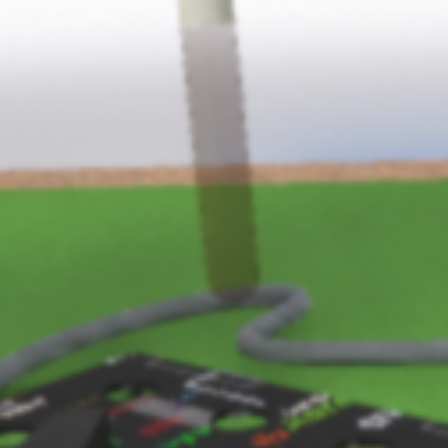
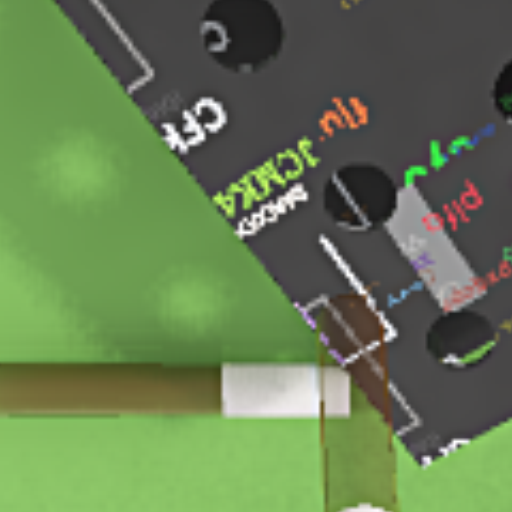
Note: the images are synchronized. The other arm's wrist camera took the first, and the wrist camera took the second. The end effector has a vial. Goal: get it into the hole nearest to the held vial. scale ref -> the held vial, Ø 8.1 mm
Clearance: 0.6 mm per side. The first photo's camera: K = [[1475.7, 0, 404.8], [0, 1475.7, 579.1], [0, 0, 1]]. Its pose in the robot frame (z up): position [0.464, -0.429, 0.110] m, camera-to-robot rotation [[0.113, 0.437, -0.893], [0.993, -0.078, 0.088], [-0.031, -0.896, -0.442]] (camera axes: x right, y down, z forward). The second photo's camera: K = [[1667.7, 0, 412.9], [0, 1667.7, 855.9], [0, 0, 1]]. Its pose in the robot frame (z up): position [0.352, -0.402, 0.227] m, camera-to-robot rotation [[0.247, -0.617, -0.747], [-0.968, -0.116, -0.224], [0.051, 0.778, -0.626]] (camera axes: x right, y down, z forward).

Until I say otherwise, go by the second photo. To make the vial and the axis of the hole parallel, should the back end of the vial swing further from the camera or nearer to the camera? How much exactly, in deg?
2° nearer
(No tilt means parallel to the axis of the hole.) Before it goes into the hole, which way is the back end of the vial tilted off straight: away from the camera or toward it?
The back end is tilted 2° away from the camera.
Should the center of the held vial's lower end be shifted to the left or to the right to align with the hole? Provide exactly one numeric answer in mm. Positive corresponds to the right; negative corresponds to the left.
2.2
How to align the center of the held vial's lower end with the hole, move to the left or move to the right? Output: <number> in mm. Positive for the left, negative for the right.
-2.2
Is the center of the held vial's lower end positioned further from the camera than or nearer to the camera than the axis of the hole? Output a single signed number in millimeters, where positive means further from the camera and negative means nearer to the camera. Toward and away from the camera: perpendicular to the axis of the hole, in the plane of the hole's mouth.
4.6
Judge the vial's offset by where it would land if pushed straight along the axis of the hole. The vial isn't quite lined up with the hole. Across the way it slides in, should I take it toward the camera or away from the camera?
toward
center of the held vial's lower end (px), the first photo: (235,302)
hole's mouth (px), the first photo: (239,417)
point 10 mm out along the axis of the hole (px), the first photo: (234,356)
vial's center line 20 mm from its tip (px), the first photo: (222,169)
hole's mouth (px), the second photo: (360,198)
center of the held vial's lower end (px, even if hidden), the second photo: (348,309)
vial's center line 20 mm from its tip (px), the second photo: (355,414)
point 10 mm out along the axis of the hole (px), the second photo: (362,242)
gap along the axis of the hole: 17.0 mm
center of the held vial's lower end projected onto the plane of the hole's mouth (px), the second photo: (345,233)
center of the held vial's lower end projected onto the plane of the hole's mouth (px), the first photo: (244,406)
